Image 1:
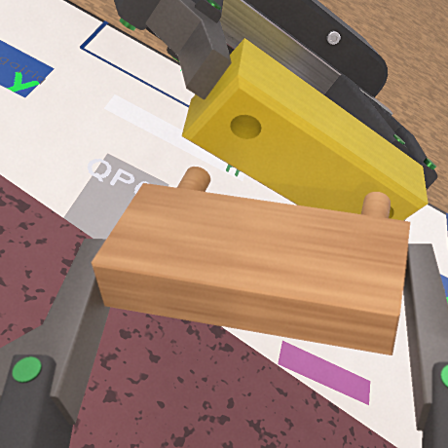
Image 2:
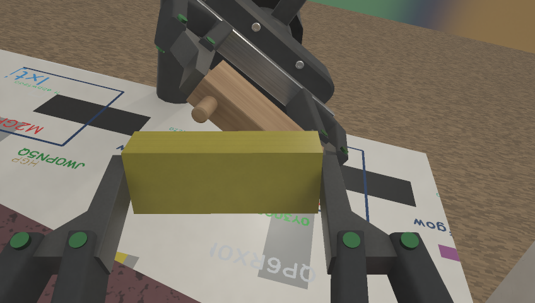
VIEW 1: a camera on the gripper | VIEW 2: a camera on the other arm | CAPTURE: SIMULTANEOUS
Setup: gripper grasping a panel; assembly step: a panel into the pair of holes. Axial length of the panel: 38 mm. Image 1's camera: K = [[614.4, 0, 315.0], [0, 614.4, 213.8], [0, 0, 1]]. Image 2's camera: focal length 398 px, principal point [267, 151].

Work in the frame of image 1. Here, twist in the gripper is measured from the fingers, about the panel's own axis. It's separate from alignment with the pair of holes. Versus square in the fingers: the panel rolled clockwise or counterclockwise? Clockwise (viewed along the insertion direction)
Clockwise

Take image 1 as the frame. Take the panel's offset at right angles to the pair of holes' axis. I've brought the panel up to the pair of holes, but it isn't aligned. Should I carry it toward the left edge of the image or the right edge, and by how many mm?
The right edge, 7.3 mm

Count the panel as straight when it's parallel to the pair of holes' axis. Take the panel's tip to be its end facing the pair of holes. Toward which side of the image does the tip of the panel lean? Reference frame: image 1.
Right

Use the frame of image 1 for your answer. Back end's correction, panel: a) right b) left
a

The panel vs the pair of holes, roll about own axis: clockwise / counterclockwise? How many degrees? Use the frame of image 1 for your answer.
Counterclockwise, 40°

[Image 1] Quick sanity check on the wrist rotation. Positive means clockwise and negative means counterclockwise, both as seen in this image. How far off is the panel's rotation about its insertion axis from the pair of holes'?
-40°

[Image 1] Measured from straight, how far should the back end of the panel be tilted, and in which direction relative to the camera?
6°, away from the camera

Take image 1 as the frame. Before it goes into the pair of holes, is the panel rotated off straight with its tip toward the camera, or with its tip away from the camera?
It's rotated with its tip away from the camera.

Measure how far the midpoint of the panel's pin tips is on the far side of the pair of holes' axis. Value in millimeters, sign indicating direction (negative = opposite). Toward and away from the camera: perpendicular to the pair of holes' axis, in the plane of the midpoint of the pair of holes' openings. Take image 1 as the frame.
-0.6
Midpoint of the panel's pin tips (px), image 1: [286, 187]
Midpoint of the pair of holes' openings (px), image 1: [317, 172]
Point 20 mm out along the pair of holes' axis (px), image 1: [316, 235]
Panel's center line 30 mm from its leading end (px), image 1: [253, 279]
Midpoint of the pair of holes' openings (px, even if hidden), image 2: [226, 153]
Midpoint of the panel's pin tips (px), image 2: [245, 154]
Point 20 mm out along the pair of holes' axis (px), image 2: [231, 127]
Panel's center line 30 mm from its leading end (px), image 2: [262, 121]
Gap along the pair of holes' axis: 6.2 mm
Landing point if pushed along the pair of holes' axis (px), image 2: [244, 163]
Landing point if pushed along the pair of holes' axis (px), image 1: [288, 169]
